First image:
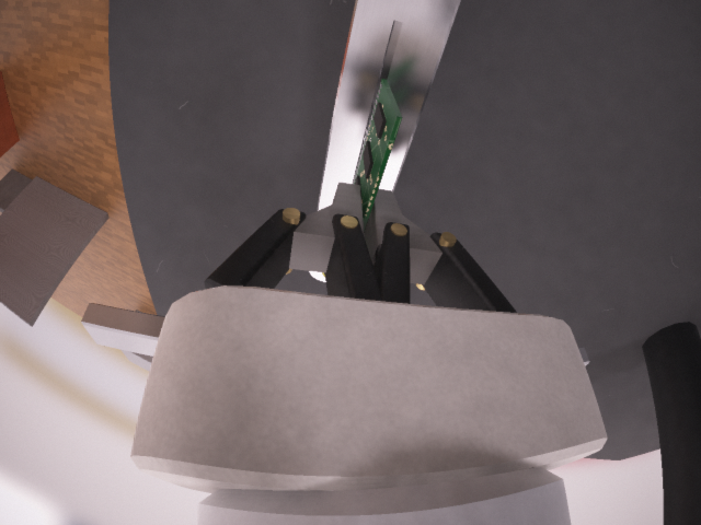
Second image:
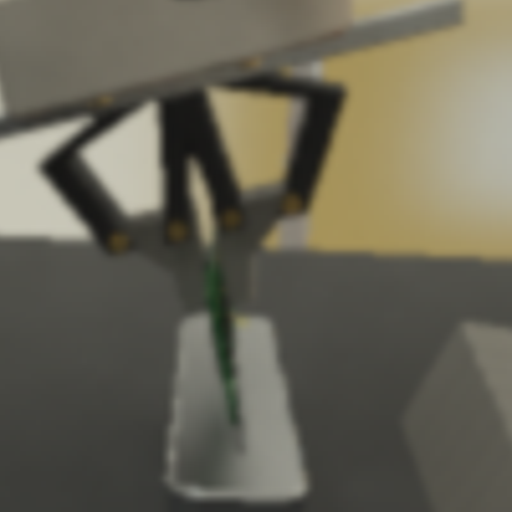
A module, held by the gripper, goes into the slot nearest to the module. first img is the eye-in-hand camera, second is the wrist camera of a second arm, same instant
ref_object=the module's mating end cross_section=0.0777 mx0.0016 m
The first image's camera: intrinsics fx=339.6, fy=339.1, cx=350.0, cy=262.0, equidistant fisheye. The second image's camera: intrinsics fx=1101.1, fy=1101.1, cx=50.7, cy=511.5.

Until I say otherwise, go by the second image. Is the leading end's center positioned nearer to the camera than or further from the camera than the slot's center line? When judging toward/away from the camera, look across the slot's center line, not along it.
Further
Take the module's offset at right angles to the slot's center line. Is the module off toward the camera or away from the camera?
away from the camera
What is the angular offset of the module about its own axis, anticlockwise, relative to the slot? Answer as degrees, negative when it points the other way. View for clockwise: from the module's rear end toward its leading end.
-1
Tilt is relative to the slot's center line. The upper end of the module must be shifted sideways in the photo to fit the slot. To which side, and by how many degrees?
Right, 13°
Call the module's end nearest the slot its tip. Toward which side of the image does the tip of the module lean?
Right
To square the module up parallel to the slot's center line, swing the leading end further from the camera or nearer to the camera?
Nearer
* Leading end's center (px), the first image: (357,174)
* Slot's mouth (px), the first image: (370,126)
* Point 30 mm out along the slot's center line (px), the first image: (351,172)
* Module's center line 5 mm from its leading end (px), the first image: (357,181)
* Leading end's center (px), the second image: (234,367)
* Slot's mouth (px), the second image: (235,402)
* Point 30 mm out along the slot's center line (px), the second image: (242,287)
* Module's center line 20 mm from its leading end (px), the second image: (221,299)
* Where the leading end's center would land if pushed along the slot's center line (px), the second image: (233,381)
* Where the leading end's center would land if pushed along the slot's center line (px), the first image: (359,168)
